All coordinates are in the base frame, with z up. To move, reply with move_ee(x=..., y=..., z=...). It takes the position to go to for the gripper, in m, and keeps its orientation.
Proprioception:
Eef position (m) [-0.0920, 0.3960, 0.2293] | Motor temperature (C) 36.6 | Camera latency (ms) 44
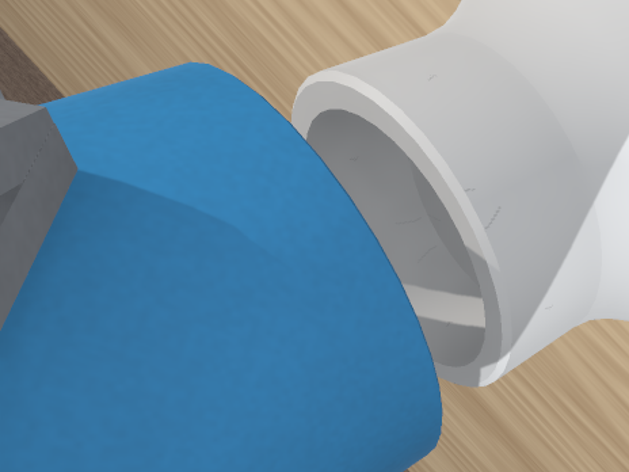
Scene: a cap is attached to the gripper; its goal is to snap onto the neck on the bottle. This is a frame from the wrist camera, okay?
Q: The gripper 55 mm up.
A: move_ee(x=-0.0920, y=0.3960, z=0.2843)
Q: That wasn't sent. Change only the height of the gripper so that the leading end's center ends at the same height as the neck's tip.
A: move_ee(x=-0.0920, y=0.3960, z=0.2183)
